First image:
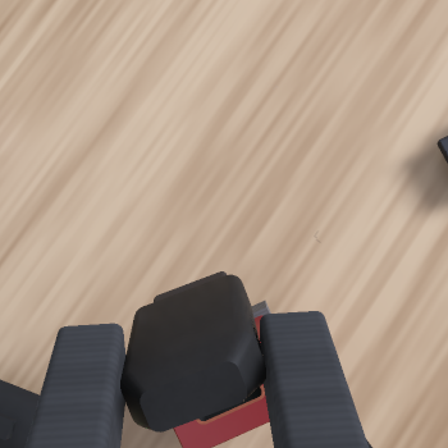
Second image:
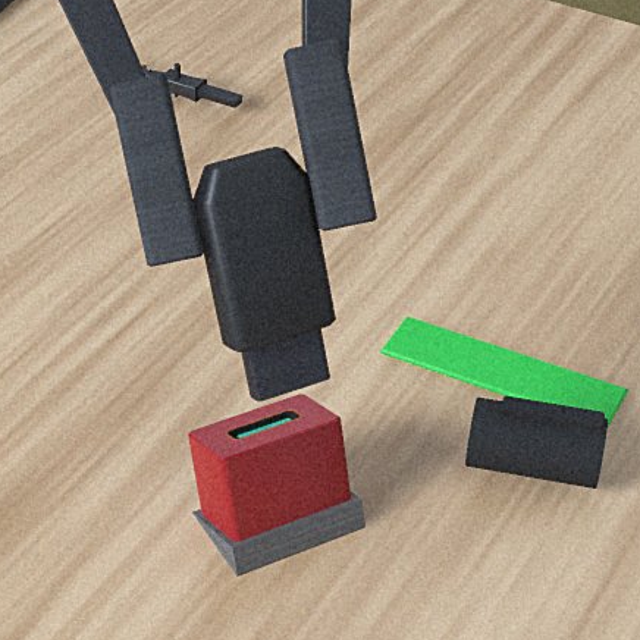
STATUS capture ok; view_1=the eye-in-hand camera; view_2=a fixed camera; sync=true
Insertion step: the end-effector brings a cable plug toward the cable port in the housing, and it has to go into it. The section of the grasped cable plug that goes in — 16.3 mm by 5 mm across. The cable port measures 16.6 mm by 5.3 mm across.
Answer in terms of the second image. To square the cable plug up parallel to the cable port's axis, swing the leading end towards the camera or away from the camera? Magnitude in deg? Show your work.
If it were straight, the cable plug would be seen about 67° from end-on
It's seen about 70° from end-on
Its rear end leans 70 - 67 = 3° away from the camera, so its leading end points towards the camera
Final answer: 3° away

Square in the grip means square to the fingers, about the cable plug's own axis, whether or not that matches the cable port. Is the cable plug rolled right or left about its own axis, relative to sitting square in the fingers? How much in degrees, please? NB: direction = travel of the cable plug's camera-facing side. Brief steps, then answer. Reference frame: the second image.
Across its leading end, its midline runs from (253, 399) to (327, 376)
Square in the fingers, that would run from (250, 396) to (330, 379)
So it's rolled about 18° right
Final answer: 18° right

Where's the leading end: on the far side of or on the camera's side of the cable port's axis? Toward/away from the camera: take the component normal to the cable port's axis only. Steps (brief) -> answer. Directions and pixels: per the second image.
The second image: leading end at (290, 387), cable port at (263, 424)
The first image: leading end at (192, 293), cable port at (227, 399)
Let g be the gap along the axis, d the offset away from the second image's camera, and s the offset to the right in the second image
s ≈ 6.7 mm
In the second image it looks 6.4 mm out along the axis: 0.91 g + 0.41 d = 6.4
In the first image it looks -20.7 mm out along the axis: 0.37 g + 0.93 d + 0.02 s = -20.7
Solving: g = 20.9 mm, d = -30.7 mm
Final answer: camera's side

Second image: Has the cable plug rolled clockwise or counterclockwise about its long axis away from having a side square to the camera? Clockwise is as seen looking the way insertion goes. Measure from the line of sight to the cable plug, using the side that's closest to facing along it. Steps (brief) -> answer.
Across its leading end, its midline runs from (253, 399) to (327, 376)
Square to the camera, that would run from (250, 395) to (330, 379)
So it's rolled about 19° counterclockwise
Final answer: counterclockwise

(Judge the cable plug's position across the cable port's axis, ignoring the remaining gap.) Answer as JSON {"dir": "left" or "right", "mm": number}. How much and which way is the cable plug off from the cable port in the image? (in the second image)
{"dir": "right", "mm": 6.7}

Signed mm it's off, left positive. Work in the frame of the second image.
-6.7 mm

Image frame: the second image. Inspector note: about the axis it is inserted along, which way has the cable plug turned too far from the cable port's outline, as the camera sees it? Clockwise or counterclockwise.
clockwise
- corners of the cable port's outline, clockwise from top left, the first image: (191, 403), (254, 374), (263, 394), (200, 423)
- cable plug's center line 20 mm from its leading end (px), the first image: (193, 328)
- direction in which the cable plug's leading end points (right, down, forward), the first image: [-0.02, -0.10, 0.99]
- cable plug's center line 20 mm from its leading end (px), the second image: (271, 293)
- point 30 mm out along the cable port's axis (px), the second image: (244, 299)
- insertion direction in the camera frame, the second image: [0.13, 0.91, 0.38]
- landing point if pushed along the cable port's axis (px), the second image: (304, 482)
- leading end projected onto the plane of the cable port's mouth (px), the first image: (197, 270)
